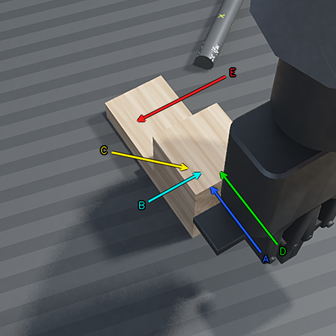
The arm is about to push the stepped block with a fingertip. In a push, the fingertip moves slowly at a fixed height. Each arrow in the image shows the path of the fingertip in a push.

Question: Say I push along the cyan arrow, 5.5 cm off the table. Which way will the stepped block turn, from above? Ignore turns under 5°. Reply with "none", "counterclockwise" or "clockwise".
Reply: counterclockwise

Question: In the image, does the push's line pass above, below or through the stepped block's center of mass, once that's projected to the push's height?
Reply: Below it

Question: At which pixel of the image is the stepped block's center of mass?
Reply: [190, 158]

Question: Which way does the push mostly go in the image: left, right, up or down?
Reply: right

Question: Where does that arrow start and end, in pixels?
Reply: From [149, 201] to [199, 173]
